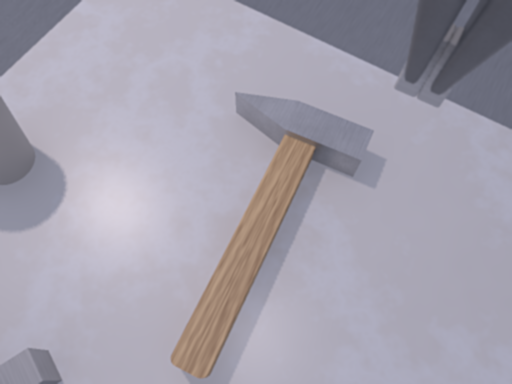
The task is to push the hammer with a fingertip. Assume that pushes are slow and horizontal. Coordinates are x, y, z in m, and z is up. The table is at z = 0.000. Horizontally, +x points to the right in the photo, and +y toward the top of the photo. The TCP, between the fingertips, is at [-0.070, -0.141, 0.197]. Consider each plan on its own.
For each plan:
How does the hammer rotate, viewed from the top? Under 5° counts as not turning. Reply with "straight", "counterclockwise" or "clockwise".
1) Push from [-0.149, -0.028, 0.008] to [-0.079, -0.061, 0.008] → straight
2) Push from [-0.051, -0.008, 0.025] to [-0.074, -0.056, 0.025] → clockwise
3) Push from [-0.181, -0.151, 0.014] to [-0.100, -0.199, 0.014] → counterclockwise
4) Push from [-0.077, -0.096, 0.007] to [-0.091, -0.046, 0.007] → clockwise
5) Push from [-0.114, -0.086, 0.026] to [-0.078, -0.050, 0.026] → straight
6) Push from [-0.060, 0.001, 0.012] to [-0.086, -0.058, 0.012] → straight
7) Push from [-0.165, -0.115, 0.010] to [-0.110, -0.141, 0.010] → counterclockwise
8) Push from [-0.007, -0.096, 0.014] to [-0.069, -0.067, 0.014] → straight
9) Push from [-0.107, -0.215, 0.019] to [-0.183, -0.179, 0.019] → clockwise
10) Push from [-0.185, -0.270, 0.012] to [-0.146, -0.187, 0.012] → straight
